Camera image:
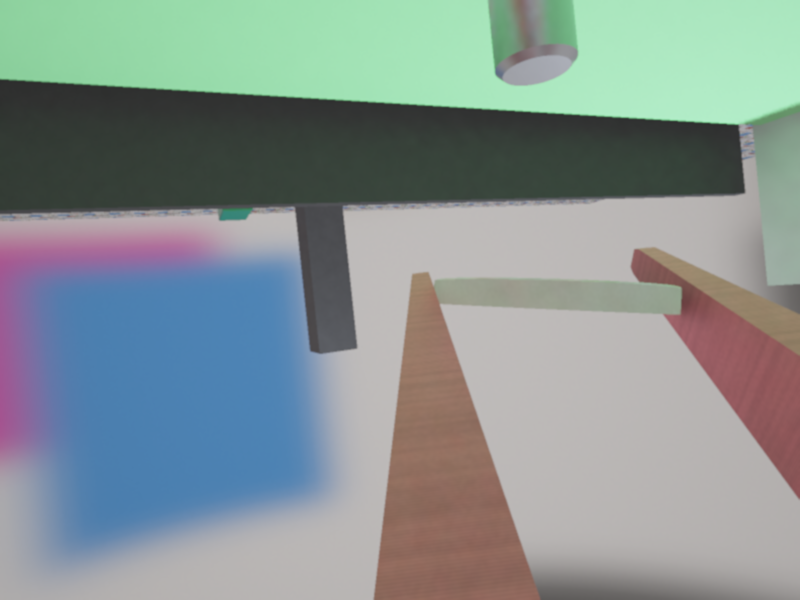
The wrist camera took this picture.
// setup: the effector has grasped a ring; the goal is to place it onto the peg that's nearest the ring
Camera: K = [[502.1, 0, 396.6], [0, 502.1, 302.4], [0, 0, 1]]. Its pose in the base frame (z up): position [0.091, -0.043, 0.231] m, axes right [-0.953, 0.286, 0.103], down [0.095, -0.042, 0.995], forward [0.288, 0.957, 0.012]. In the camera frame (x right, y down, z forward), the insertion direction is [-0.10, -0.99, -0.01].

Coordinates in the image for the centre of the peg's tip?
(536, 71)
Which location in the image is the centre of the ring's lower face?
(549, 284)
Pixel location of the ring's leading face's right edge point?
(678, 288)
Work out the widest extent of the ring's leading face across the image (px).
246 px
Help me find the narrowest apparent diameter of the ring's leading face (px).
10 px
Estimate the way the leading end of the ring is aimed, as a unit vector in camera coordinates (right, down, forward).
[0.04, -1.00, -0.01]
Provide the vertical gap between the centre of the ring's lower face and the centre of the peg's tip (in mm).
44.7 mm
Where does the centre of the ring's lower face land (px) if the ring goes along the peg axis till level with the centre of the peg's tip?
(528, 73)
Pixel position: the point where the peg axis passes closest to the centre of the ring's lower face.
(557, 283)
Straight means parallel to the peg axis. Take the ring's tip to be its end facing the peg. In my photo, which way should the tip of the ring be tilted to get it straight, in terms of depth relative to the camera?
Toward the camera
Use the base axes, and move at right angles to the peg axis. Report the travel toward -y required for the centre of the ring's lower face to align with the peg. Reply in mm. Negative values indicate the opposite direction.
+0.1
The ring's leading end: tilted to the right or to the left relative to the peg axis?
Right
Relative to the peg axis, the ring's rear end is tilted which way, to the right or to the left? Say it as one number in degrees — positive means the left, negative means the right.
+8
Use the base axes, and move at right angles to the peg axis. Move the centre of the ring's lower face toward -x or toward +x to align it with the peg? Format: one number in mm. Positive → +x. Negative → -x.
-1.6
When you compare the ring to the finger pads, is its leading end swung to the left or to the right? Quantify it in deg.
Right, 9°
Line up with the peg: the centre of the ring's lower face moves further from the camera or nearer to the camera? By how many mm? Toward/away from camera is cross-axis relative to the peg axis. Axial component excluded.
Nearer, 0.1 mm
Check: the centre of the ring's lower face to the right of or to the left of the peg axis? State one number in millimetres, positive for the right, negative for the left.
-1.6
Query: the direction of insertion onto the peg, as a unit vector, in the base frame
[0.00, 0.00, -1.00]
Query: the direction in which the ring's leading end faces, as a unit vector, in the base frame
[-0.14, 0.05, -0.99]
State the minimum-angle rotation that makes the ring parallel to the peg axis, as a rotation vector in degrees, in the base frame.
[-3, -8, 0]
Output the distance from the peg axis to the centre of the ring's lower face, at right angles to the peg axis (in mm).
1.6 mm
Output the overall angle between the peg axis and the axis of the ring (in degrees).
8°
